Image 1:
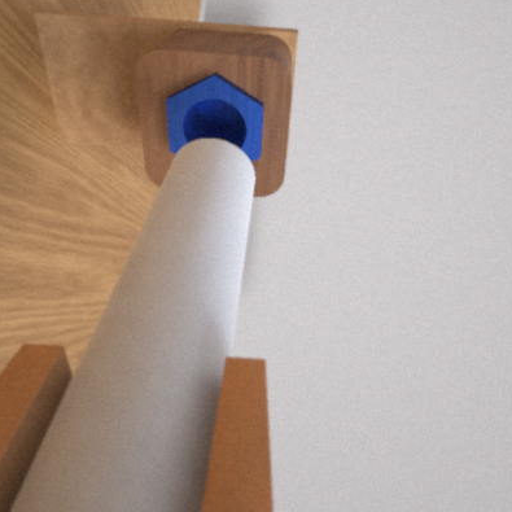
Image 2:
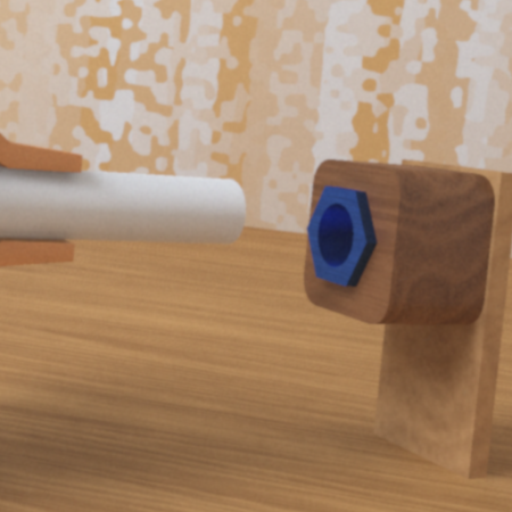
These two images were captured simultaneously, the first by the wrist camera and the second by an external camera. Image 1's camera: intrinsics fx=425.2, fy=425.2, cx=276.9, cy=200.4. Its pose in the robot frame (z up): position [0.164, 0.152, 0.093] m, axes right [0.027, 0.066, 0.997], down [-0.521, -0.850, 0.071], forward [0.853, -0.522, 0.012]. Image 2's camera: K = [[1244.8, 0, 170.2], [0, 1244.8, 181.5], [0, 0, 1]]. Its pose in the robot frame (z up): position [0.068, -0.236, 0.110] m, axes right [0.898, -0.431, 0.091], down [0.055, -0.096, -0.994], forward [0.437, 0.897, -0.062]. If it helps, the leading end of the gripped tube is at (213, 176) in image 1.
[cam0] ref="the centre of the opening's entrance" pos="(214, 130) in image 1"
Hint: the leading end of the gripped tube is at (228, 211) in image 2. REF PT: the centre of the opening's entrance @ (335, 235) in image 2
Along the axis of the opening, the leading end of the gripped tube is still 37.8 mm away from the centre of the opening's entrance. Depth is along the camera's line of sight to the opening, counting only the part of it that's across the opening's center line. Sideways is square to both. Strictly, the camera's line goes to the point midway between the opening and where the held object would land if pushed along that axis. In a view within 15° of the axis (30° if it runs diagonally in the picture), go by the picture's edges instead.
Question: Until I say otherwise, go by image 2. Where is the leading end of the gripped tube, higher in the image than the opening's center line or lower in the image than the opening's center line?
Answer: Higher
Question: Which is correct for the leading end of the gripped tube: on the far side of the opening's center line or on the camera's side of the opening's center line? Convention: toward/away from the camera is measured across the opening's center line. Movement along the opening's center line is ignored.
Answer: Far side
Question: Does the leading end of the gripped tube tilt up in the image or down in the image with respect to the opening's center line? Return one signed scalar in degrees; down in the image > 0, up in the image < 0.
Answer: 0
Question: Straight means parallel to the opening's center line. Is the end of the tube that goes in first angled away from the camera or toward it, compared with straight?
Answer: away
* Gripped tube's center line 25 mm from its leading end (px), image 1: (193, 244)
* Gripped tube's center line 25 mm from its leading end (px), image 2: (157, 208)
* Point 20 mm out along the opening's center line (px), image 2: (281, 232)
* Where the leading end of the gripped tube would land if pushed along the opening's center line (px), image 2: (330, 217)
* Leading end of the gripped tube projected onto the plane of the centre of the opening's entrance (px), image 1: (231, 119)
